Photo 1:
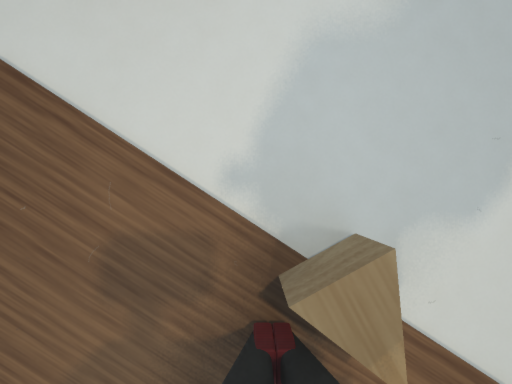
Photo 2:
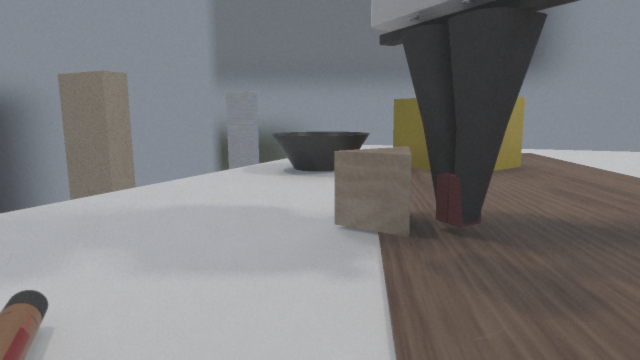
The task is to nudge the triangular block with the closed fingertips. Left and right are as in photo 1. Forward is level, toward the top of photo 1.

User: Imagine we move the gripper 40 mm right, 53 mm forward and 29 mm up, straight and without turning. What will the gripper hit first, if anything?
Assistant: The triangular block

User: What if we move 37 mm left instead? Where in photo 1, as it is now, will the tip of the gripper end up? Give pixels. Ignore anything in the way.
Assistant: (190, 339)

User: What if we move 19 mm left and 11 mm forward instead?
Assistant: (230, 314)
